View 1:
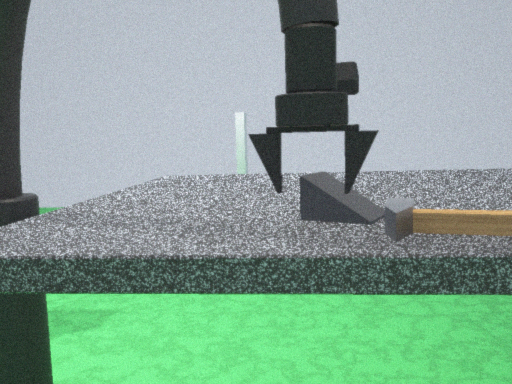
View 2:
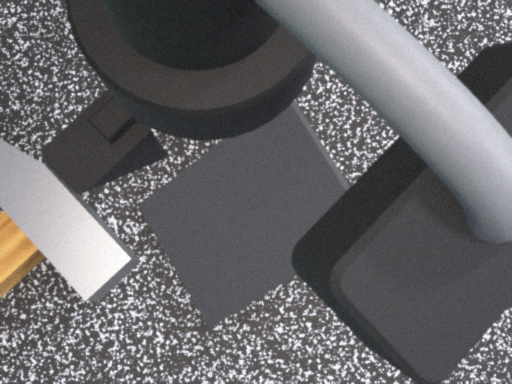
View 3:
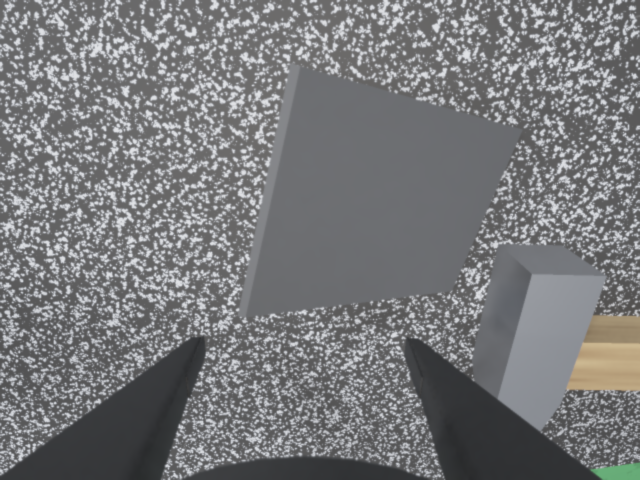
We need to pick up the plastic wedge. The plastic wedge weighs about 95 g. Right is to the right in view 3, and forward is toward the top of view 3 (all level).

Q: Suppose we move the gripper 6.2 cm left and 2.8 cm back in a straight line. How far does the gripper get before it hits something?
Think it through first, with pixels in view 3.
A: Path of the gripper's tip: (306, 345) to (120, 418)
Height above the table: 3.0 cm to 3.0 cm
Nothing is in the way.
Answer: All the way
